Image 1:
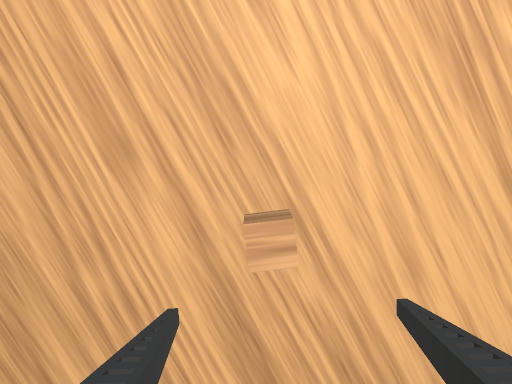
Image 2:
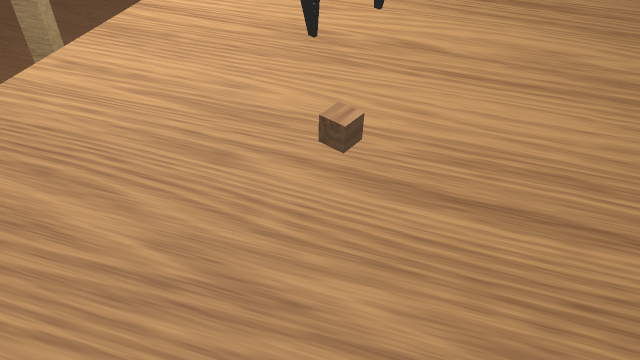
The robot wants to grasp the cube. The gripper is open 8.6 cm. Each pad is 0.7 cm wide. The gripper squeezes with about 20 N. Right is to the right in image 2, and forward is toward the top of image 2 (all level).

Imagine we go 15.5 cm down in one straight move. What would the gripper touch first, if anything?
The table
